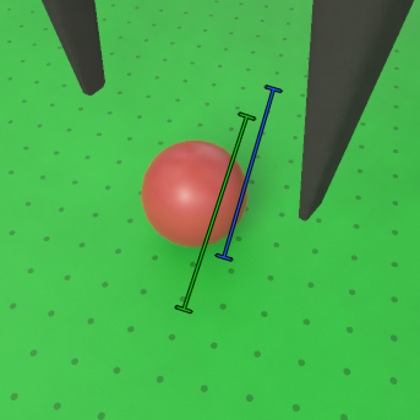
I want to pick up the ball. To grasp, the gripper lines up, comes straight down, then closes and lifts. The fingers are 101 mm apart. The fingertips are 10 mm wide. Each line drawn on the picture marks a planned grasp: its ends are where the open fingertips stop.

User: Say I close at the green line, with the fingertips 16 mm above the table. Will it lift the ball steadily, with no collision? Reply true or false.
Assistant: true
